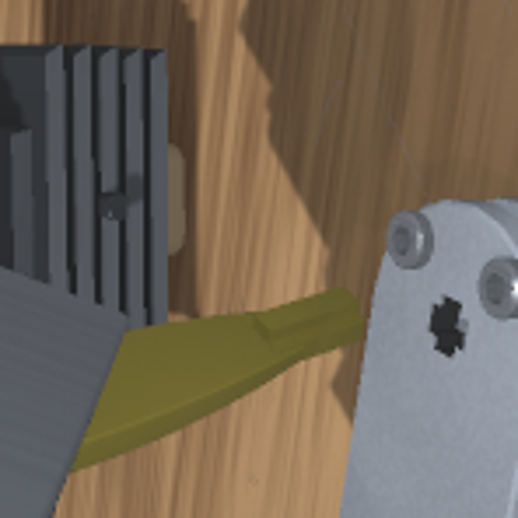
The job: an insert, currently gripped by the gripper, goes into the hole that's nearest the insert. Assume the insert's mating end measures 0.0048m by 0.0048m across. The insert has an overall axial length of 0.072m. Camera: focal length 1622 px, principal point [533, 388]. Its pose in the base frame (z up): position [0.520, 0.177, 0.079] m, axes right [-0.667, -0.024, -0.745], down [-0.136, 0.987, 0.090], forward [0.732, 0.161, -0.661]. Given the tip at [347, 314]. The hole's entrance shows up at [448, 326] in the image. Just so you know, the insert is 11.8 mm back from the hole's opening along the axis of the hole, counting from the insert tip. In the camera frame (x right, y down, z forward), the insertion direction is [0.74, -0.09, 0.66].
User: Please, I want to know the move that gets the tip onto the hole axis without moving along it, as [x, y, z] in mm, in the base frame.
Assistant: [0.4, 2.0, 0.0]

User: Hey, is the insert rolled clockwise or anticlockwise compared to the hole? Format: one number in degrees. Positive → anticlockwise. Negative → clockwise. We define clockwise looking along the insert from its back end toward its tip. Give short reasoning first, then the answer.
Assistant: Across its tip, its midline runs from [331, 297] to [364, 330]
Matched to the hole, that would run from [330, 305] to [365, 322]
So it's rolled about 19° clockwise
=> -19

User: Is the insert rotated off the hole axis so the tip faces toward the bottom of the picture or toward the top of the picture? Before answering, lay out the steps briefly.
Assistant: Tip at [347, 314]
20 mm back along its center line: [155, 378]
If it were straight, that would be at [144, 328]
The difference has a component of 50.3 px toward the bottom of the picture
At about 12.38 px/mm, that's 50.3 / 12.38 = 4.1 mm
Its back end leans asin(4.1 / 20) = 12° that way, so its tip points toward the top of the picture
=> up

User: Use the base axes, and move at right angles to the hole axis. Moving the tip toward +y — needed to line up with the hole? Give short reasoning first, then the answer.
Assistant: Move toward the bottom of the picture ≈ 1.9 mm, along [-0.15, 0.99, 0.00]
Move further from the camera ≈ 0.7 mm, along [0.99, 0.15, 0.00]
y: 1.9 × 0.99 + 0.7 × 0.15 = 2.0 mm
=> yes

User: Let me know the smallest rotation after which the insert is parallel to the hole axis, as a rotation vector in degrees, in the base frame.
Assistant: [11, 3, 0]

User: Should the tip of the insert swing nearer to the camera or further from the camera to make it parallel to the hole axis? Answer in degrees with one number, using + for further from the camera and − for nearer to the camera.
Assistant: -1

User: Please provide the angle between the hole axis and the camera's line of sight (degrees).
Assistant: 51°

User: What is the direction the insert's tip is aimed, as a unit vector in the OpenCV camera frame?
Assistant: [0.70, -0.29, 0.65]

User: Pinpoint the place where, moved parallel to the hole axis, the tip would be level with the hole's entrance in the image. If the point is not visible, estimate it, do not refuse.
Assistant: [451, 306]
